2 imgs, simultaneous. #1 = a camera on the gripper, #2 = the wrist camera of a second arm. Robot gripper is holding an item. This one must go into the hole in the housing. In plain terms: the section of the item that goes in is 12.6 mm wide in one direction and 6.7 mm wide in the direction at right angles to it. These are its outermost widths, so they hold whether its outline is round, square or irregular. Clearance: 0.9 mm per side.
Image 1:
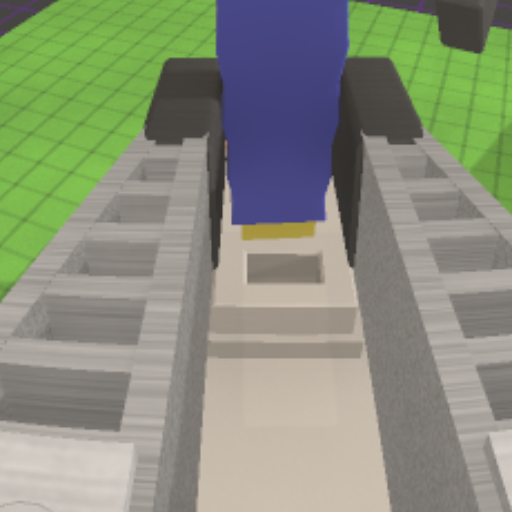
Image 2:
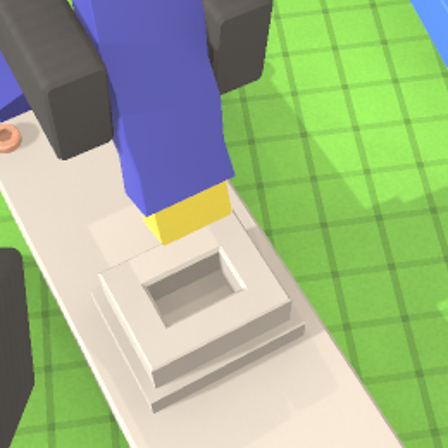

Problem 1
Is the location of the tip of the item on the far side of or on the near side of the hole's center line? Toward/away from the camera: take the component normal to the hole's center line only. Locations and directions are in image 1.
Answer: Near side

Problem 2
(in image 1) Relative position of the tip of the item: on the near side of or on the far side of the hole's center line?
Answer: Near side

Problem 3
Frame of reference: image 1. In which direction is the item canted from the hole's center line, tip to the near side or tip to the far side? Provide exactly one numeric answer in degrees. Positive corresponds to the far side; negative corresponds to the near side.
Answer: +21

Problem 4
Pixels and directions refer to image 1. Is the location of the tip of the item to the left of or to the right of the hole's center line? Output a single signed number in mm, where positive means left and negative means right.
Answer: +1.7

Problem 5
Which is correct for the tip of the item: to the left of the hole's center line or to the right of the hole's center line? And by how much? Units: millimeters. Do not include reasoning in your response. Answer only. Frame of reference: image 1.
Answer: Left, 1.7 mm
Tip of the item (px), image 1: x=277, y=223
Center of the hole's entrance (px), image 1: x=283, y=266
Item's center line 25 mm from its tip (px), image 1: x=278, y=142
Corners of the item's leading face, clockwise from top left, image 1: x=242, y=208, x=309, y=206, x=312, y=237, x=243, y=240
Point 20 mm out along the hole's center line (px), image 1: x=289, y=186
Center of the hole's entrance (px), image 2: x=194, y=285
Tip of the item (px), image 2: x=188, y=220
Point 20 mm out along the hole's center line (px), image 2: x=186, y=227
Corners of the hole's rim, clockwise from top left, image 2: x=146, y=285, x=218, y=249, x=242, y=286, x=167, y=323
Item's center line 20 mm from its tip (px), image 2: x=163, y=115
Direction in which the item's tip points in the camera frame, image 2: [0.15, 0.73, 0.67]
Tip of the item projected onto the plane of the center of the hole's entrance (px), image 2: x=193, y=263
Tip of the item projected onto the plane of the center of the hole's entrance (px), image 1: x=273, y=280

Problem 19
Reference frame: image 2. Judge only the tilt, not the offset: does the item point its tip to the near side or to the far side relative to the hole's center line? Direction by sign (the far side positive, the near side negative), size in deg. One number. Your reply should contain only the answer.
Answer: -20
